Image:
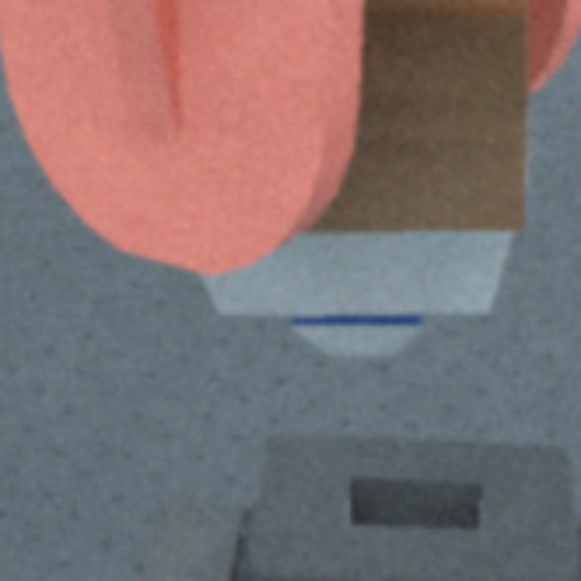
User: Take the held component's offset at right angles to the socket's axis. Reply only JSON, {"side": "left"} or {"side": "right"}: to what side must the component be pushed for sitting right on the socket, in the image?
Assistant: {"side": "right"}
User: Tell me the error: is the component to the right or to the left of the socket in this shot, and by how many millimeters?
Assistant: To the left, 4.1 millimeters
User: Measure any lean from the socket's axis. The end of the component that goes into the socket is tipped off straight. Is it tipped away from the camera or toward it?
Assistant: away
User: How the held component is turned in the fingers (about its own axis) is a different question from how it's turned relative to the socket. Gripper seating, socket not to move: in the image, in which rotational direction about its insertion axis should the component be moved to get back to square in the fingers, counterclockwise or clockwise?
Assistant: Clockwise
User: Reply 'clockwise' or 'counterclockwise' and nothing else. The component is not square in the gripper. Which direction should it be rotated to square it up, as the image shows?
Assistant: clockwise
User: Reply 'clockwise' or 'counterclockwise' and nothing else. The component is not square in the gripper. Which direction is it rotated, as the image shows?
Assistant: counterclockwise
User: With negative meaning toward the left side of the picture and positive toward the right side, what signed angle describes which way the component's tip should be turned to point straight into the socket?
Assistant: -5°
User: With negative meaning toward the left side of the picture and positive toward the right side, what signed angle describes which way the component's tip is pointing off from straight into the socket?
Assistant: +5°
